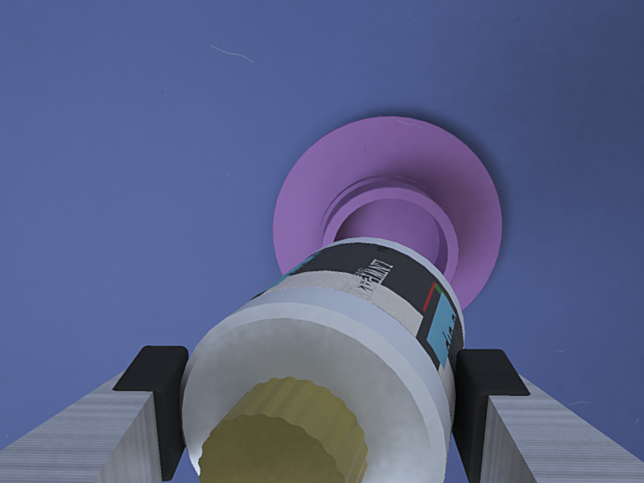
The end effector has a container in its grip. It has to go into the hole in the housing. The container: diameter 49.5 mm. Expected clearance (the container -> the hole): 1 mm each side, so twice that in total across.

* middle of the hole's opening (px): [389, 255]
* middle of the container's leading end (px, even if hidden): [370, 325]
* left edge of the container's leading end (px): [291, 316]
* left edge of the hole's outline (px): [331, 255]
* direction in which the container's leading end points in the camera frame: [0.31, -0.22, 0.93]
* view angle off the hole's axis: 15.9°
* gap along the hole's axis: 95.8 mm
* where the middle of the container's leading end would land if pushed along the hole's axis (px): [358, 242]

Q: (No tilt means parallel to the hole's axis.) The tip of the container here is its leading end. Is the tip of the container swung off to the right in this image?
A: Yes.

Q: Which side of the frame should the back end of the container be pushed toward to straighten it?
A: Right

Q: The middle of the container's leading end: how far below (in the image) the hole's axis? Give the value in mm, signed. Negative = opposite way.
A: -6.1

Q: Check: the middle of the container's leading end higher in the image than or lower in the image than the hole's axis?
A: higher
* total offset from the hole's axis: 15.3 mm
